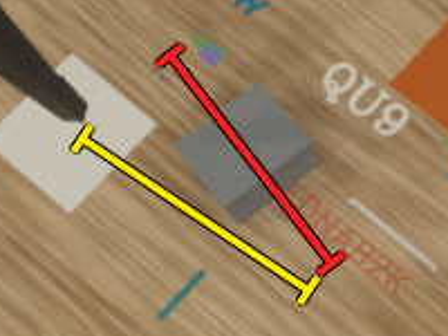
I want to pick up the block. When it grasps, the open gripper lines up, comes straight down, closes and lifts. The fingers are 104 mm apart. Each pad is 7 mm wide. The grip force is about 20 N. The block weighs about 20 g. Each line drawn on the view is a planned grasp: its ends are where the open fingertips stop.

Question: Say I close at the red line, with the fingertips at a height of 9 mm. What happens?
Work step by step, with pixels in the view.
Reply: Open fingertips: (170, 55) and (331, 263)
Way in: clear.
The fingers overlap it by 10 mm from their tips.
Width at the pads: 30 mm
Once gripped, the pads press on it head-on.
Weight: about 20 g
Center of mass: (248, 154), 1 mm horizontally from the middle of where it's gripped
The pads can hold that.
Answer: It's held firmly, and lifts cleanly.
